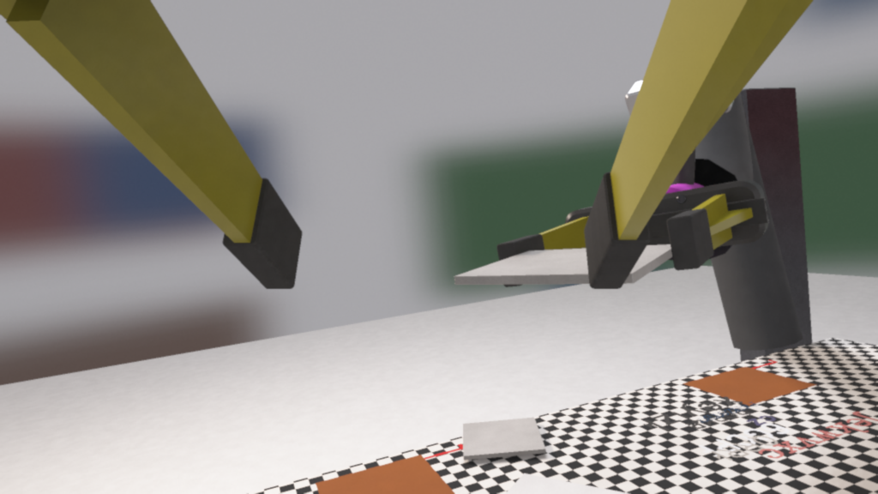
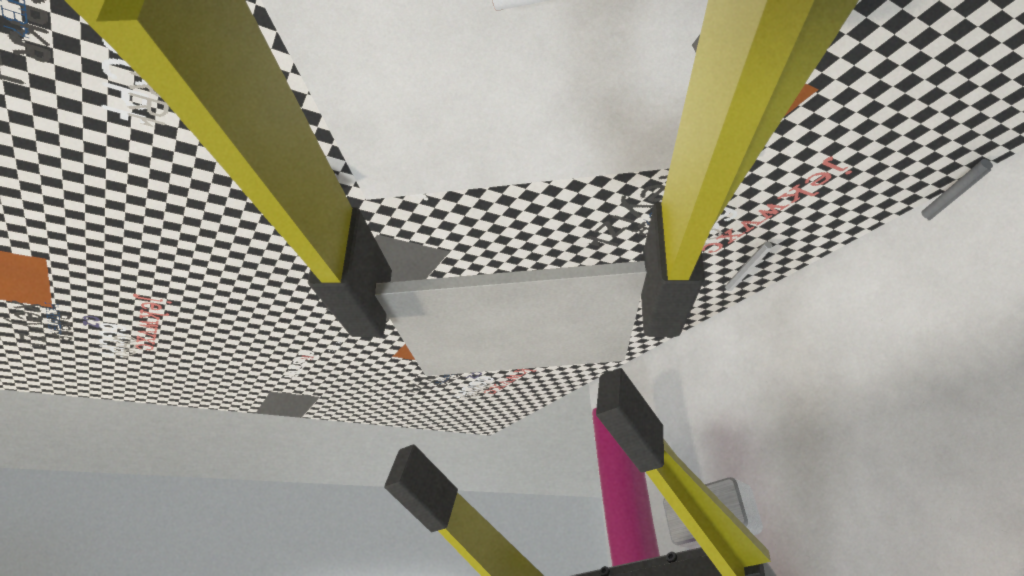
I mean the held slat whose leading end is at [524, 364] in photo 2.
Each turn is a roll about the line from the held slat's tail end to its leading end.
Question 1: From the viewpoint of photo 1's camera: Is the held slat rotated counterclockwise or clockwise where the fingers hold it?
clockwise
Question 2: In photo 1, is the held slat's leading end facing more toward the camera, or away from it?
toward
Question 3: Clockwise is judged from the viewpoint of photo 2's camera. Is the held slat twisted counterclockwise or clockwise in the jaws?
counterclockwise
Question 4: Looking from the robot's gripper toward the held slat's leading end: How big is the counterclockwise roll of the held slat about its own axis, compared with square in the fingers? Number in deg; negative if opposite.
5
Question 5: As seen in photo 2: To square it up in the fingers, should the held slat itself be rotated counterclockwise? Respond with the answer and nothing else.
no
